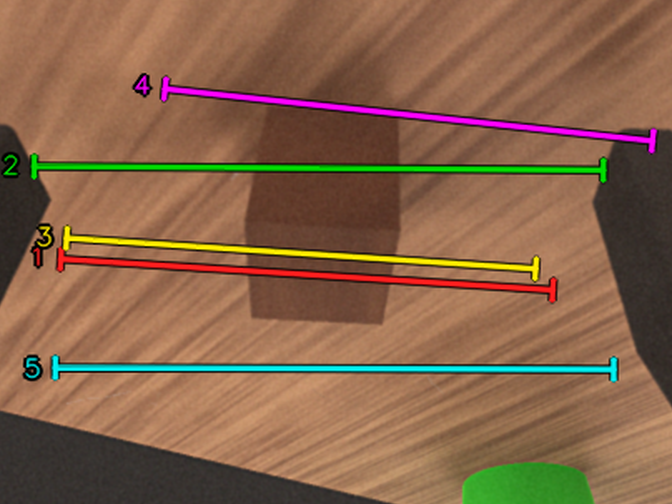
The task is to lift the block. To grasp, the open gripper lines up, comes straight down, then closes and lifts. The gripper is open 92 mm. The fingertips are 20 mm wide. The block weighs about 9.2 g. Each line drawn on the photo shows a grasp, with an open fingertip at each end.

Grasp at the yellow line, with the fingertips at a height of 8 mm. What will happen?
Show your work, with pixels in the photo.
Open fingertips: (66, 238) and (535, 268)
Way in: clear.
The fingers overlap it by 16 mm from their tips.
Width at the pads: 22 mm
Once gripped, the pads press on it head-on.
Weight: about 9.2 g
Center of mass: (325, 216), 13 mm horizontally from the middle of where it's gripped
The pads can hold that.
Answer: It's held firmly, and lifts cleanly.
